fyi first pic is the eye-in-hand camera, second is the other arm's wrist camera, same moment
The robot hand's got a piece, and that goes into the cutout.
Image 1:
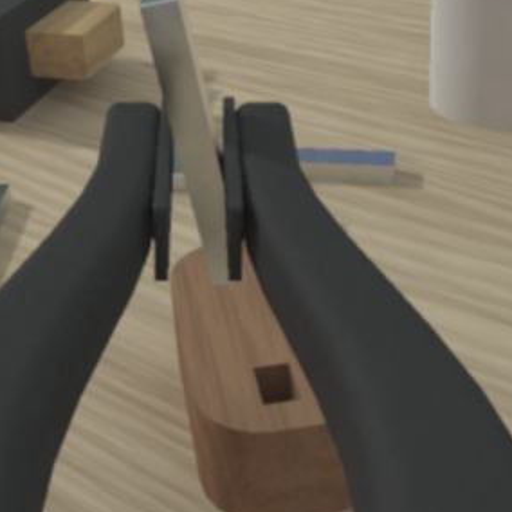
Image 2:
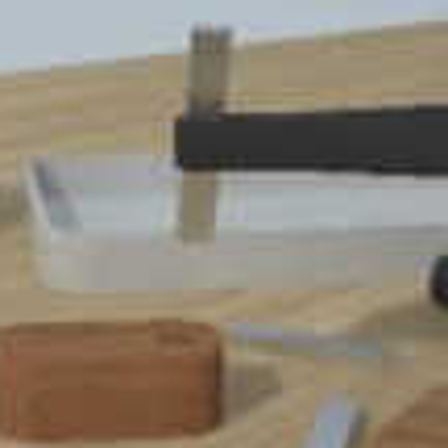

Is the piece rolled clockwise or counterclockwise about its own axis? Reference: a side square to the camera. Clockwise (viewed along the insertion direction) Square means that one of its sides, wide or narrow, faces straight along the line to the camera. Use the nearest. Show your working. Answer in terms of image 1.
Across its lower end, its midline runs from [212, 270] to [245, 264]
Square to the camera, that would run from [213, 272] to [245, 263]
So it's rolled about 7° clockwise
=> clockwise

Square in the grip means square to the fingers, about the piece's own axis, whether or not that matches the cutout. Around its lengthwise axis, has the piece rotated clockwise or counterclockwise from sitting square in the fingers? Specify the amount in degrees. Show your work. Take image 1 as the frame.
Across its lower end, its midline runs from [212, 270] to [245, 264]
Square in the fingers, that would run from [212, 270] to [245, 265]
So it's rolled about 1° counterclockwise
=> 1° counterclockwise

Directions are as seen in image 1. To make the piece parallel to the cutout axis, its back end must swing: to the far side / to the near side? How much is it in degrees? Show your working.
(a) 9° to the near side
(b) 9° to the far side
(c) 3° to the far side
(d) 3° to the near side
If it were straight, the piece would be seen about 56° from end-on
It's seen about 53° from end-on
Its back end leans 56 - 53 = 3° to the near side, so its lower end points to the far side
=> c

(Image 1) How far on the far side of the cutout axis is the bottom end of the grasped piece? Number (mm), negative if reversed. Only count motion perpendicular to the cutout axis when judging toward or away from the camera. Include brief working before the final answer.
Image 1: lower end at [229, 267], cutout at [276, 383]
Image 2: lower end at [194, 238], cutout at [178, 339]
Let g be the gap along the axis, d the offset away from image 1's camera, and s the offset to the right in image 1
s ≈ -5.7 mm
In image 1 it looks 15.9 mm out along the axis: 0.77 g + 0.64 d + 0.01 s = 15.9
In image 2 it looks 3.3 mm across the axis (right is positive): -1.0 d + 0.01 s = 3.3
Solving: g = 23.5 mm, d = -3.4 mm
=> -3.4

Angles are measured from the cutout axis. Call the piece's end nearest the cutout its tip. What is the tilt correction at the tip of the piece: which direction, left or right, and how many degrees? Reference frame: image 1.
Left, 8°

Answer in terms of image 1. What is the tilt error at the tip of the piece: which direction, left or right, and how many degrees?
Right, 8°

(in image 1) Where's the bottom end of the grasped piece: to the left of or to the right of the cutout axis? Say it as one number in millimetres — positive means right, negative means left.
-5.7
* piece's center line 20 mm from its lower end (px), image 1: [199, 148]
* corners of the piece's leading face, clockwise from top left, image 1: [212, 254], [244, 248], [247, 282], [213, 288]
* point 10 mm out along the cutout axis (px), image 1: [273, 329]
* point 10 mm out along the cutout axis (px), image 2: [178, 294]
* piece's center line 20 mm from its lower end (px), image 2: [202, 144]
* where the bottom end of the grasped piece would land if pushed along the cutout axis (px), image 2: [193, 347]
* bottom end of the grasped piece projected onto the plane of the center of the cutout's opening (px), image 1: [239, 400]

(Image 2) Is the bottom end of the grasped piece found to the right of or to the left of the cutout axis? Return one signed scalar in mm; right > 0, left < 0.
+3.3

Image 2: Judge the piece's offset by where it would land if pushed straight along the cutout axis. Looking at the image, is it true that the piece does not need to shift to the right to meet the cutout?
Yes
